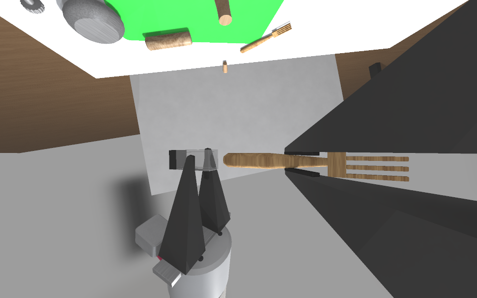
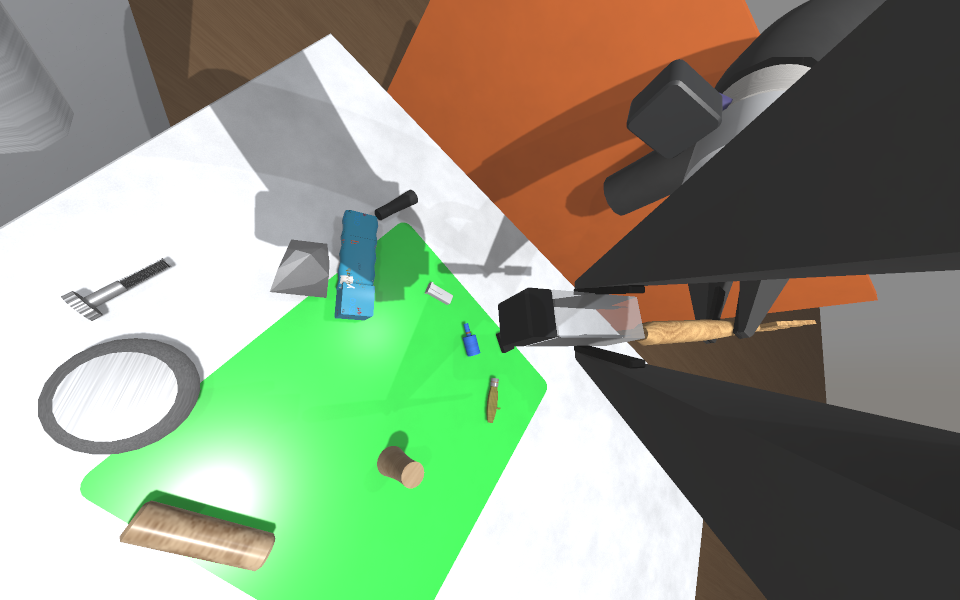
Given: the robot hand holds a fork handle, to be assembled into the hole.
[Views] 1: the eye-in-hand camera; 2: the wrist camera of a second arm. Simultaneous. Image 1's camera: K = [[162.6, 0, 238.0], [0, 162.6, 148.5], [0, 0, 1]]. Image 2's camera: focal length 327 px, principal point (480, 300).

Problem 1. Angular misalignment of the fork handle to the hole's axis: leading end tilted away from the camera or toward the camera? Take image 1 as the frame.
away

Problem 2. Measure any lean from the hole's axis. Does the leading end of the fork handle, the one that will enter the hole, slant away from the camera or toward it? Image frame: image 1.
away

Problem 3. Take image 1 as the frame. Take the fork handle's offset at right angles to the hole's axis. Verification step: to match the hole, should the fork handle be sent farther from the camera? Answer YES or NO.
NO

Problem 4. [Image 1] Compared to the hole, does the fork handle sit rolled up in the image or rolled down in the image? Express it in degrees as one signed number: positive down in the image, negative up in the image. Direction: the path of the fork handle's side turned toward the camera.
0

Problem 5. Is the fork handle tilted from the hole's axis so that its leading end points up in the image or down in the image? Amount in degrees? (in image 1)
0°

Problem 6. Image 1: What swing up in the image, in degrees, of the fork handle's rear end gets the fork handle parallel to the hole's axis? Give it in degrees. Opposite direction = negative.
0
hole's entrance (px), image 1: (213, 159)
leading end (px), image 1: (224, 159)
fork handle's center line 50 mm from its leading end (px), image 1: (283, 161)
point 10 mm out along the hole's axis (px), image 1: (223, 160)
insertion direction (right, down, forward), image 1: [-0.91, 0.02, 0.42]
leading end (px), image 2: (639, 333)
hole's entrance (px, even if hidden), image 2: (620, 322)
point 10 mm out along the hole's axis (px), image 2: (640, 323)
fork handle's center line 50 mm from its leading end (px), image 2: (718, 329)
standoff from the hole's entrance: 8.6 mm
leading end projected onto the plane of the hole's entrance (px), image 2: (623, 333)
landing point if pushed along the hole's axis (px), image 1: (216, 159)
